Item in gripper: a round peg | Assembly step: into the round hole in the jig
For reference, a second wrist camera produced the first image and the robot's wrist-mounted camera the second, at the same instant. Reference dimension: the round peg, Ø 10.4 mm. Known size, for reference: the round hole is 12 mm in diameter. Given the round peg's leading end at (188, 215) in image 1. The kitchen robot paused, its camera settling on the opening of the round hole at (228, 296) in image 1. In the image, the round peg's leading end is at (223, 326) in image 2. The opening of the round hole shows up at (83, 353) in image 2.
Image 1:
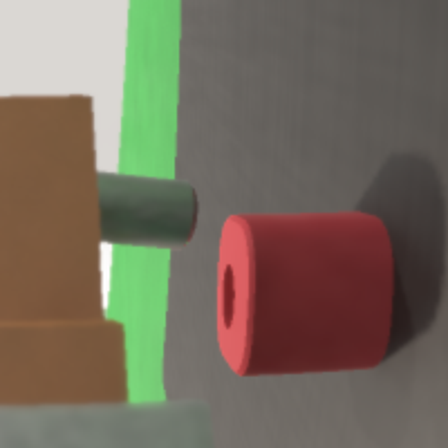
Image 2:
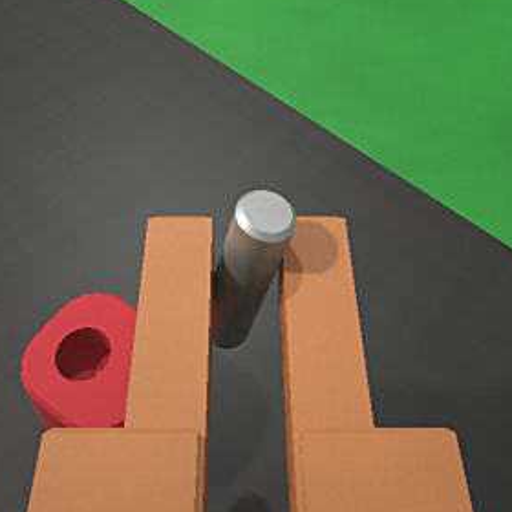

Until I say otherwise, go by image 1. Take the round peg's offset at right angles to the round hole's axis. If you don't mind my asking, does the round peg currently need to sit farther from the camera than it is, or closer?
farther
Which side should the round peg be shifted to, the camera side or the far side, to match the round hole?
The far side, 27.4 mm.
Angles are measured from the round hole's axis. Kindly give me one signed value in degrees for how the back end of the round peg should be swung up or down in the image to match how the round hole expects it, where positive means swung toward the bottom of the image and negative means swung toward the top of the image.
+4°
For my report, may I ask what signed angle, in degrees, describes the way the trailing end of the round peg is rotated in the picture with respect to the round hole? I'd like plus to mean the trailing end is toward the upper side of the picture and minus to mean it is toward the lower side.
+4°
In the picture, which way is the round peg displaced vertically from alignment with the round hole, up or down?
Up
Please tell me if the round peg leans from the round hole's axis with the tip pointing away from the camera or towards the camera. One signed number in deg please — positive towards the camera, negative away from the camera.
-11
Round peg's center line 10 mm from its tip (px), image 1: (123, 209)
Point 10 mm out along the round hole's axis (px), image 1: (173, 297)
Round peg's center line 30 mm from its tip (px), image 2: (255, 243)
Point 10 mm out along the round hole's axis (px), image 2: (75, 330)
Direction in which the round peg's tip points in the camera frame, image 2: [-0.20, 0.72, 0.66]
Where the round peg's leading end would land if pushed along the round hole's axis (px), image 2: (224, 352)
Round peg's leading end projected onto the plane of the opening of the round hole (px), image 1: (263, 215)
